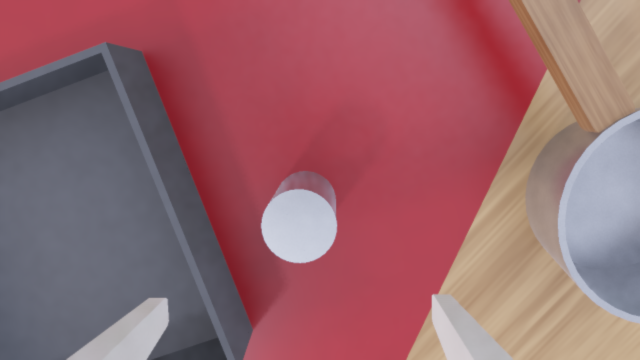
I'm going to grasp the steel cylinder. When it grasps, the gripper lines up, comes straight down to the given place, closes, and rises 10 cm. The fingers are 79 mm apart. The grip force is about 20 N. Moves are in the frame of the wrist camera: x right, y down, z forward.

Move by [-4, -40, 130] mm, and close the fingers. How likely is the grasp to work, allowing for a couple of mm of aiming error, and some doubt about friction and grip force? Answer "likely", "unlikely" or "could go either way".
unlikely

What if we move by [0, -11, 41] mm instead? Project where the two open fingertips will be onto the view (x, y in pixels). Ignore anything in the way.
[199, 253] and [408, 250]

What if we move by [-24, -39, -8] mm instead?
[77, 181] and [353, 176]
